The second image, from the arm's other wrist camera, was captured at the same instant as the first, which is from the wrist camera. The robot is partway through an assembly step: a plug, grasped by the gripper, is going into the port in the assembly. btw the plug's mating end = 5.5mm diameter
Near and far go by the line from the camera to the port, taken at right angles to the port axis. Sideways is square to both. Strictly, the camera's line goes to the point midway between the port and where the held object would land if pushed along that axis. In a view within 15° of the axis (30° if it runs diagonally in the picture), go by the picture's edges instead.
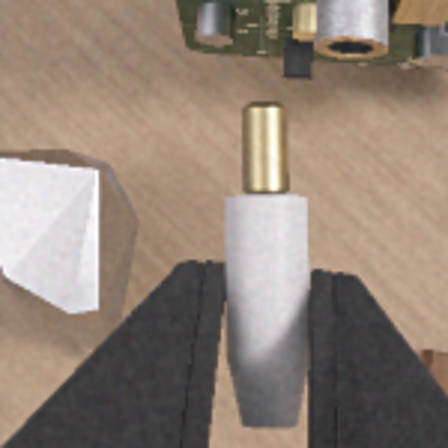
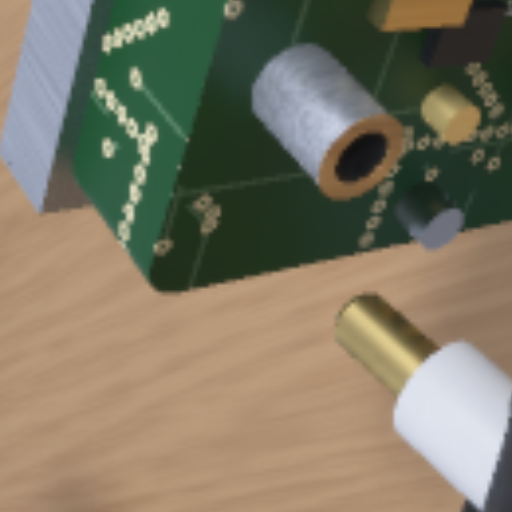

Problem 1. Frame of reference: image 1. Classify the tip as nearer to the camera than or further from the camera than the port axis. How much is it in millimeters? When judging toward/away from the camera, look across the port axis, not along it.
3.7 mm nearer

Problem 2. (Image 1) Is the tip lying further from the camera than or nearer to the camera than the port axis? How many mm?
3.7 mm nearer

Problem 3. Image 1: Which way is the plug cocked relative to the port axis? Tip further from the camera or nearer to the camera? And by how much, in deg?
5 degrees nearer

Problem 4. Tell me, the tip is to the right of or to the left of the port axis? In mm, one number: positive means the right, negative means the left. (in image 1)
-10.2

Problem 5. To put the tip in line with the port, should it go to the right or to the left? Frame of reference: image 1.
right

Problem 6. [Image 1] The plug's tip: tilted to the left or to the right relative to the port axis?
left

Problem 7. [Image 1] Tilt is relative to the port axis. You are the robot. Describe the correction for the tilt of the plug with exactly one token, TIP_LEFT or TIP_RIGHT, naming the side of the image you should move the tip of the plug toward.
TIP_RIGHT
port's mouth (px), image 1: [350, 47]
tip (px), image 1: [264, 103]
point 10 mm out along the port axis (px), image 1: [348, 126]
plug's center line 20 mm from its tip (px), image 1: [267, 279]
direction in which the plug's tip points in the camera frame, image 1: [0.00, -0.96, 0.29]
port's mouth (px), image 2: [361, 157]
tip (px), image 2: [352, 313]
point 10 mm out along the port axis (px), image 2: [425, 225]
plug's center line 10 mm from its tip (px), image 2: [428, 381]
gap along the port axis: 8.7 mm
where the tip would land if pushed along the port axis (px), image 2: [300, 251]
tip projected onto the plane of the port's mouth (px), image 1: [268, 34]

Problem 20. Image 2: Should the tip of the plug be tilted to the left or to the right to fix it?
The tip should be tilted to the right.

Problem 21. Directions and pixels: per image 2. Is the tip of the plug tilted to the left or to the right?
The tip is tilted to the left.
